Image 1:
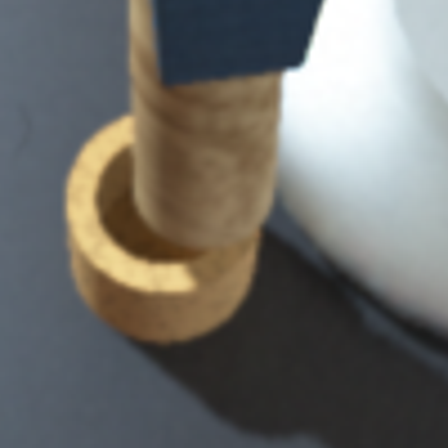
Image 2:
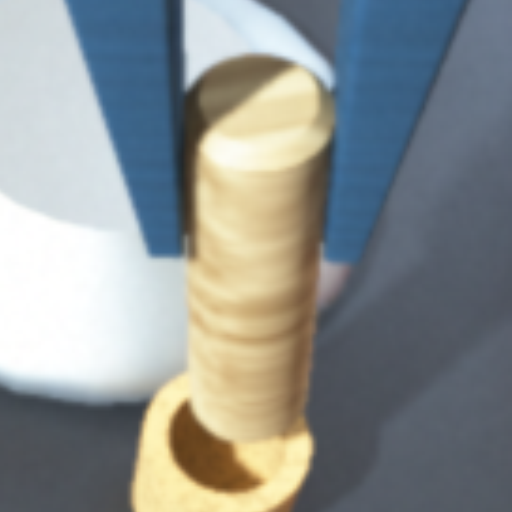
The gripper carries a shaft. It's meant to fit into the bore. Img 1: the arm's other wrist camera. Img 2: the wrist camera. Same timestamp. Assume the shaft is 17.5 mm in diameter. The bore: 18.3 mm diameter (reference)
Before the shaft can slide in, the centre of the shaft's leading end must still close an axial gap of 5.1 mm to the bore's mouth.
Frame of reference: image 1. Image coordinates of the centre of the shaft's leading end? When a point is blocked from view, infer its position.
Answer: (203, 195)
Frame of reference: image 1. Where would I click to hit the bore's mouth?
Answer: (165, 198)
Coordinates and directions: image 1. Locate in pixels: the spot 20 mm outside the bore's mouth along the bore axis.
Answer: (168, 133)
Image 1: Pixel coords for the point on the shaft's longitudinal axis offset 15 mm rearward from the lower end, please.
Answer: (206, 132)
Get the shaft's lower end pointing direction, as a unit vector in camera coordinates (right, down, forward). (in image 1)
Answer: [0.02, 0.54, 0.84]
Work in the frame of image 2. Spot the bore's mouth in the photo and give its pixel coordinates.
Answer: (227, 439)
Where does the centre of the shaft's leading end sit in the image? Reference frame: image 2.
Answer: (247, 397)
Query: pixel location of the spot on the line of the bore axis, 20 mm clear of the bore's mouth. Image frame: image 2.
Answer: (245, 371)
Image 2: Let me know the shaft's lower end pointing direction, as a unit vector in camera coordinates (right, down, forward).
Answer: [0.02, 0.54, 0.84]
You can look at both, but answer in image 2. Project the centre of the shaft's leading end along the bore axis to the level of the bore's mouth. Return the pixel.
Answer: (243, 414)
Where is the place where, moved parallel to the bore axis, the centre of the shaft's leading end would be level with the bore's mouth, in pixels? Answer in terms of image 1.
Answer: (202, 211)
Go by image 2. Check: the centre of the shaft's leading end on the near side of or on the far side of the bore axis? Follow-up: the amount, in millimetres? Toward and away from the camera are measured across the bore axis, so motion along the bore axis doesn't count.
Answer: far side, 4.8 mm
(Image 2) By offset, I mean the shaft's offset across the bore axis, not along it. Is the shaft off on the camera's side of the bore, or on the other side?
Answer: the other side
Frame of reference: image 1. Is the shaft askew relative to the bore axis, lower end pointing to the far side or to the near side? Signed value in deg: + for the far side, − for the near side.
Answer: -7
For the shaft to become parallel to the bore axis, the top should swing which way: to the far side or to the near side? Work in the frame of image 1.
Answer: near side
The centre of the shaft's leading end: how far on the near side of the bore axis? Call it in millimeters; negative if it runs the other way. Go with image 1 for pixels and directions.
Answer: 1.3
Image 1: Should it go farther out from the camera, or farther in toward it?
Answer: Farther out from the camera, 1.3 mm.
